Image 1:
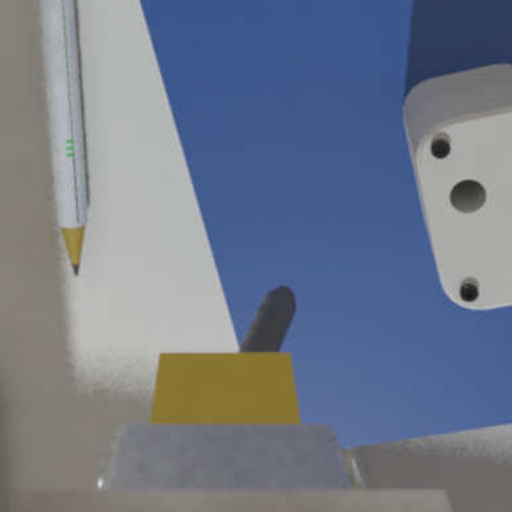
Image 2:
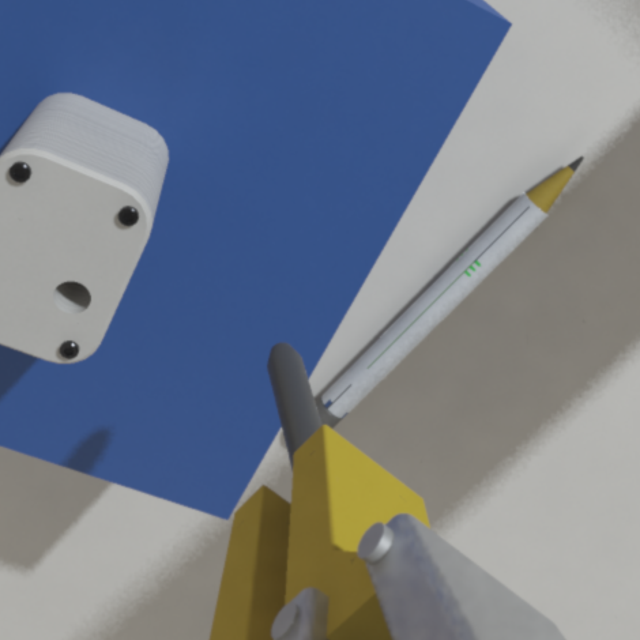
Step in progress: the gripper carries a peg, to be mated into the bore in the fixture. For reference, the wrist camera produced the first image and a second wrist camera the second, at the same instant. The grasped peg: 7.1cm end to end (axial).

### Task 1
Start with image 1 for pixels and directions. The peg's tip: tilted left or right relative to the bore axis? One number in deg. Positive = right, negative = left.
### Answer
+9

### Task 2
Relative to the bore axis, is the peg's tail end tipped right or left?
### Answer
Left

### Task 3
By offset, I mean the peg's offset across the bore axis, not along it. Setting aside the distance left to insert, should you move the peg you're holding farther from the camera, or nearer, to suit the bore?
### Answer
Nearer

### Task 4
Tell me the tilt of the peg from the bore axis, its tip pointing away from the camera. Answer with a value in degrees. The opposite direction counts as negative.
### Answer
0
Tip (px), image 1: [283, 295]
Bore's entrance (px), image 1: [468, 196]
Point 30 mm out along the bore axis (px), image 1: [492, 254]
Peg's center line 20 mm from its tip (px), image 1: [262, 343]
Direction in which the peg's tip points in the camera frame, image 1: [0.27, -0.33, 0.90]
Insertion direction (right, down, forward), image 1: [0.12, -0.31, 0.94]
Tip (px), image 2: [281, 351]
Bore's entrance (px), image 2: [72, 297]
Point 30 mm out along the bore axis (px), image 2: [41, 379]
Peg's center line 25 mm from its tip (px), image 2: [303, 432]
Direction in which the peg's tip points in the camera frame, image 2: [-0.21, -0.50, 0.84]
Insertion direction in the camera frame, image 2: [-0.07, -0.43, 0.90]
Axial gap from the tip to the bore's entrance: 8.9 mm
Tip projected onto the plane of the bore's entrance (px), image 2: [280, 329]
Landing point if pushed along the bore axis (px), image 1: [286, 277]
